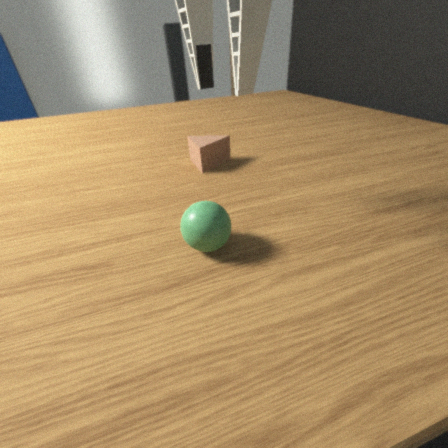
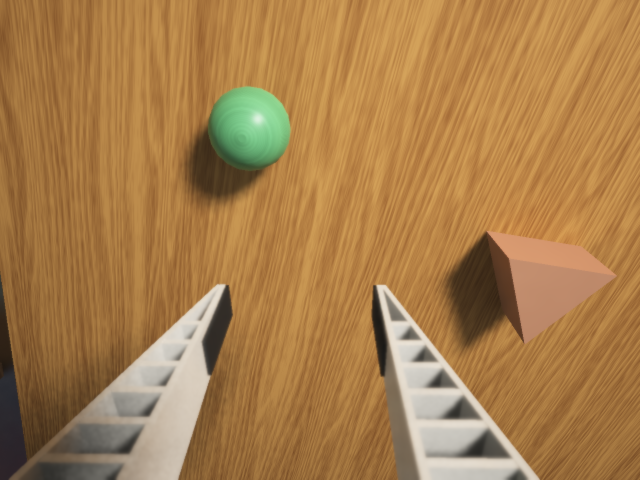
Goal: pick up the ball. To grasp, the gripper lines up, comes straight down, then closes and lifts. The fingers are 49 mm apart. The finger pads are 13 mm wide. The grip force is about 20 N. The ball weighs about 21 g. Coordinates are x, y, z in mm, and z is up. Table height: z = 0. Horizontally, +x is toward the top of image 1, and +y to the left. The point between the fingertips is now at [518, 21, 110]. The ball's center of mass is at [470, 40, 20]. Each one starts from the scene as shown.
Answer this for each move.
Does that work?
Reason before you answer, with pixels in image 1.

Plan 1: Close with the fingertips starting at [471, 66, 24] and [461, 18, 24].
Open fingertips: [173, 223] and [234, 227]
Their height above the table: 24 mm
Way in: clear.
The fingers overlap it by 17 mm from their tips.
Width at the pads: 39 mm
Once gripped, the pads press on it about 10° from head-on.
Weight: about 21 g
Center of mass: [206, 226], 5 mm horizontally from the middle of where it's gripped
The pads can hold that.
Answer: Yes

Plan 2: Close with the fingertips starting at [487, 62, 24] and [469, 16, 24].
Open fingertips: [181, 212] and [236, 221]
Their height above the table: 24 mm
Way in: clear.
The fingers overlap it by 16 mm from their tips.
Width at the pads: 39 mm
Once gripped, the pads press on it about 15° from head-on.
Weight: about 21 g
Center of mass: [206, 226], 7 mm horizontally from the middle of where it's gripped
The pads can hold that.
Answer: Yes
